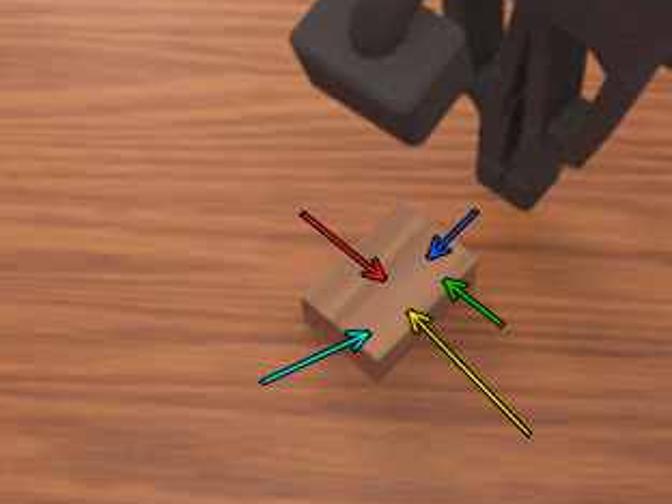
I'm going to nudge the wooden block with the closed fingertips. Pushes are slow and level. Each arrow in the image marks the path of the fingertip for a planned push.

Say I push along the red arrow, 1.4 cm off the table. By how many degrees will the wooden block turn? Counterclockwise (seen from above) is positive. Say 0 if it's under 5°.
0
